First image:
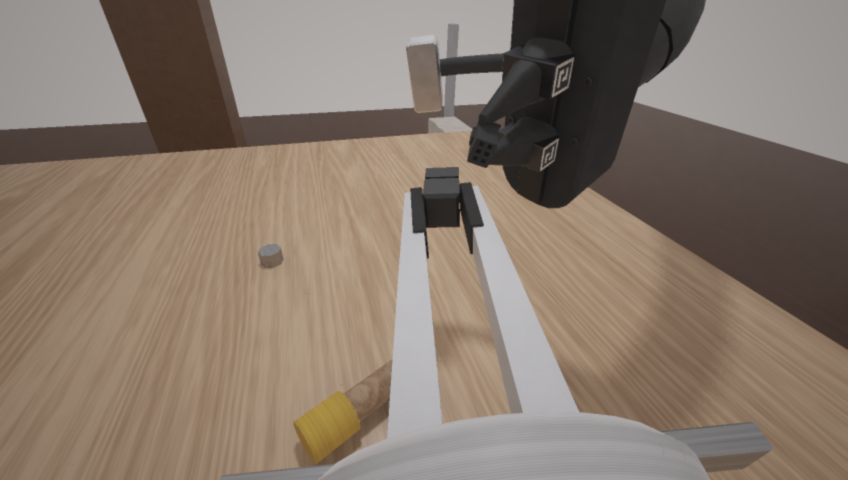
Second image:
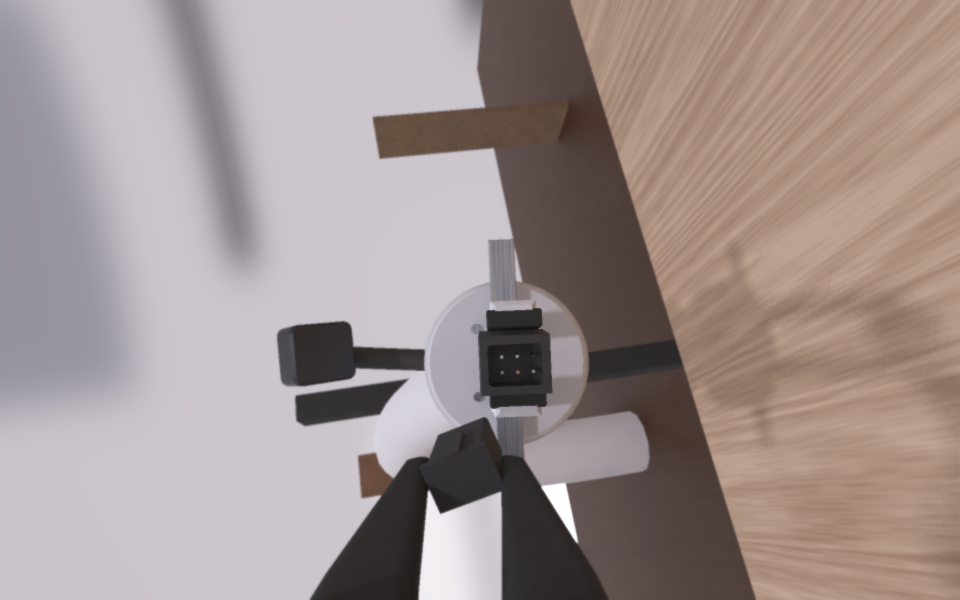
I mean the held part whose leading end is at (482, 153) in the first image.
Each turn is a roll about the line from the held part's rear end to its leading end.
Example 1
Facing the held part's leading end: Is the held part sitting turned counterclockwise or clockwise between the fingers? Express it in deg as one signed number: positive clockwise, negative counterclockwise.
20
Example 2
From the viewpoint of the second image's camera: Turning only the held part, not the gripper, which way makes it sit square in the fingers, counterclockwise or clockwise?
Clockwise
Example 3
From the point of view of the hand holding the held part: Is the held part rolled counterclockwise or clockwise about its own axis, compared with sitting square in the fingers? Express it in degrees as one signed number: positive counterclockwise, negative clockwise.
20
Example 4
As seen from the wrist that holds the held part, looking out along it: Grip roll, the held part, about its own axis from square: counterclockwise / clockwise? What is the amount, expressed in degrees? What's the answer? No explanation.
20 deg counterclockwise
